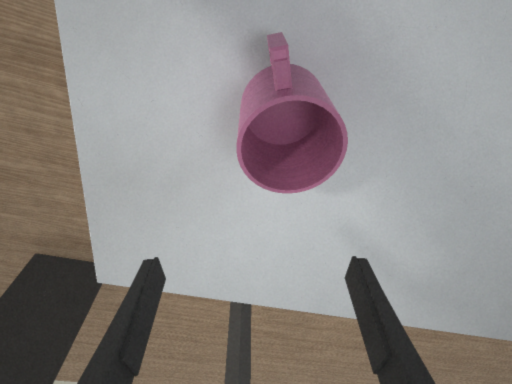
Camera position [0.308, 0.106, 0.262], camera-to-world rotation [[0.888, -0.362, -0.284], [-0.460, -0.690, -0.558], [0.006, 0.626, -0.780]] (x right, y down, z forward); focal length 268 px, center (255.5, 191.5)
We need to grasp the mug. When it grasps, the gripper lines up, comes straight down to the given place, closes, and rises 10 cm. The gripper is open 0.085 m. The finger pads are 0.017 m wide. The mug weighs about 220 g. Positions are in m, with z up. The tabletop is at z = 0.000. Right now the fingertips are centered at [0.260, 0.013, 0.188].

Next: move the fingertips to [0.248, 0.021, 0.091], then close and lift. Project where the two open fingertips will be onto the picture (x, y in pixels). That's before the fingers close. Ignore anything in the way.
[177, 156] and [292, 155]

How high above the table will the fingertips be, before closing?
0.091 m

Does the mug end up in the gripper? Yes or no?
No

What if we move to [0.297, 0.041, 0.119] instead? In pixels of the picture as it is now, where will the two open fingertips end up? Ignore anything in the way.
[214, 119] and [364, 118]

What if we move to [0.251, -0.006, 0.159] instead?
[184, 248] and [328, 247]

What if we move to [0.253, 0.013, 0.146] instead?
[172, 211] and [316, 210]
